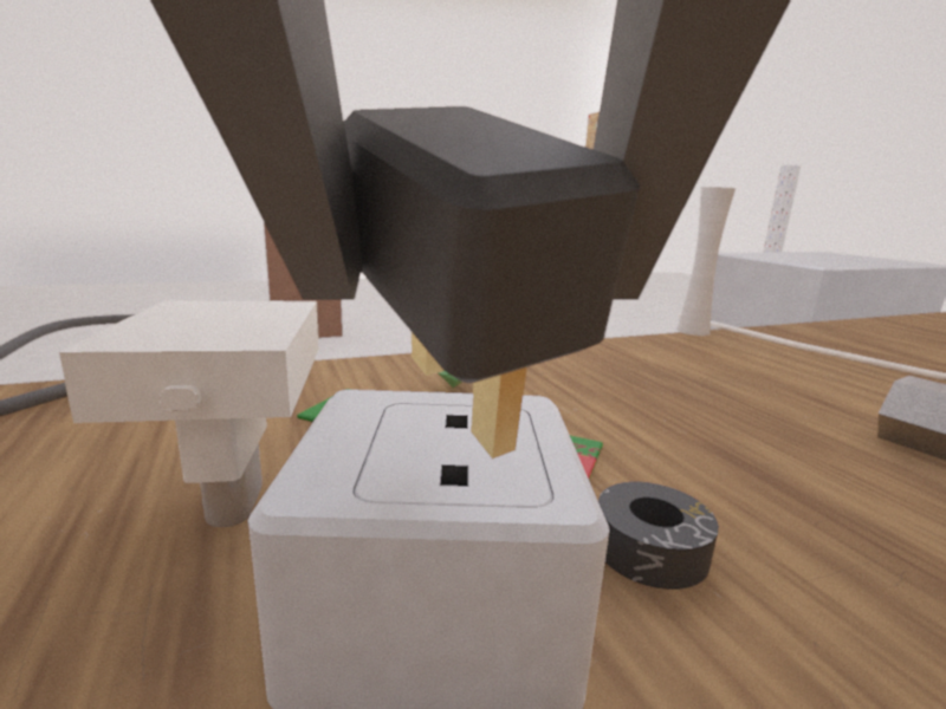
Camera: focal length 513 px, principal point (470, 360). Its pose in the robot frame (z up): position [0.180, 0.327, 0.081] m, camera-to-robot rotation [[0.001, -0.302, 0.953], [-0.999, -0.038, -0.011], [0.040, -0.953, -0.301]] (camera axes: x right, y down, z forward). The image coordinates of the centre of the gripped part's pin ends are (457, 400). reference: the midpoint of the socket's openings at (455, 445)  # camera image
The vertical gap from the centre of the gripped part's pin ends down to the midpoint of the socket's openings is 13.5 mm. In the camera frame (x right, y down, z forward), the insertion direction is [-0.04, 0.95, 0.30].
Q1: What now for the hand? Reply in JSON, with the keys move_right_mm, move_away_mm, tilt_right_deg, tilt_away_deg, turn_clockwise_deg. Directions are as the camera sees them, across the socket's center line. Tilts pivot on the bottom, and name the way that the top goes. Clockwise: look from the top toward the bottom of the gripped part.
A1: {"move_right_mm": -0.1, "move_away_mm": 10.8, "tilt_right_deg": 0, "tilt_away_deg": 17, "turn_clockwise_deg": 29}
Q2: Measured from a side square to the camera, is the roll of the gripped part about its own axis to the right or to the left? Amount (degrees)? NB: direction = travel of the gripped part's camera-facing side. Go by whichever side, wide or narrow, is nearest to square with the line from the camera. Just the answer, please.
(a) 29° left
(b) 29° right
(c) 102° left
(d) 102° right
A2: b
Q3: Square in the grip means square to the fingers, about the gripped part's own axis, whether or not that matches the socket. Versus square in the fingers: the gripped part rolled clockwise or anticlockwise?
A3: anticlockwise
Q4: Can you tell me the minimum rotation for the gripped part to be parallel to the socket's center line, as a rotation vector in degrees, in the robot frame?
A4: [-1, 17, 0]
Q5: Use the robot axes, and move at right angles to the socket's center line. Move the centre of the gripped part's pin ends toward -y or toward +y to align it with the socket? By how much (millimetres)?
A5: +y, 0.2 mm
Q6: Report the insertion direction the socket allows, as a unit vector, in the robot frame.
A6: [0.00, 0.00, -1.00]
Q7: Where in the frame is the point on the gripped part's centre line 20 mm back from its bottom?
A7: (462, 290)
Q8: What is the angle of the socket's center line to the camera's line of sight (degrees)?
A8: 63°
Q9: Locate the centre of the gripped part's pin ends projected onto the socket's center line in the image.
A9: (458, 378)
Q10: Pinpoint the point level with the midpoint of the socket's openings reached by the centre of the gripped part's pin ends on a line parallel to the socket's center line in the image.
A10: (455, 474)
